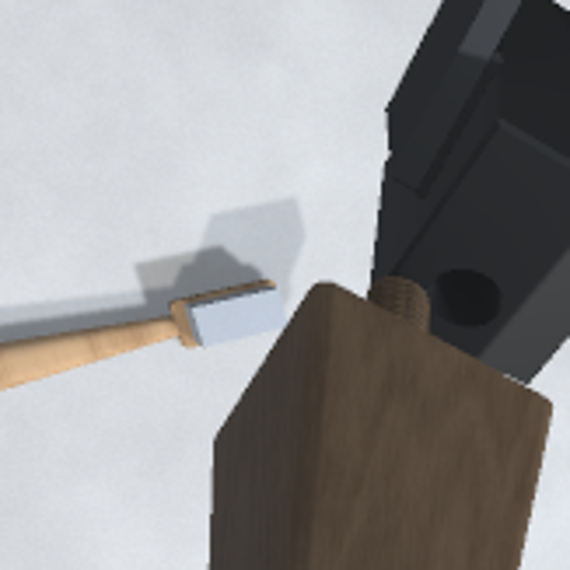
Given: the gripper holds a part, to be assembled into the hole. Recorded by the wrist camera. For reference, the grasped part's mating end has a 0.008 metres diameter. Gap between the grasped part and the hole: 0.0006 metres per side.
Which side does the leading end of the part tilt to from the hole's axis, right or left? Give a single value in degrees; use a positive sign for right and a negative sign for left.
+1
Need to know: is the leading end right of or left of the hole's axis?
left
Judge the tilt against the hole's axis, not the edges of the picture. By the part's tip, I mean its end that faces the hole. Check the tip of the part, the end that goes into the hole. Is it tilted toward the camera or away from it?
Away from it
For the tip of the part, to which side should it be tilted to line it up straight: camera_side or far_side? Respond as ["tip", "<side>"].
["tip", "camera_side"]
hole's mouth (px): [465, 298]
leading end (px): [397, 301]
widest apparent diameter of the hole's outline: 75 px
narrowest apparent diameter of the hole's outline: 57 px
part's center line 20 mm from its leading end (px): [384, 412]
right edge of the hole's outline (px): [502, 304]
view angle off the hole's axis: 42°
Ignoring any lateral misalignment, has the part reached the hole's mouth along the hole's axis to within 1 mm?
yes
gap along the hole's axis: 0.04 cm
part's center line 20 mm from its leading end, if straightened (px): [385, 420]
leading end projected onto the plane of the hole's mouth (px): [398, 298]
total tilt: 4°
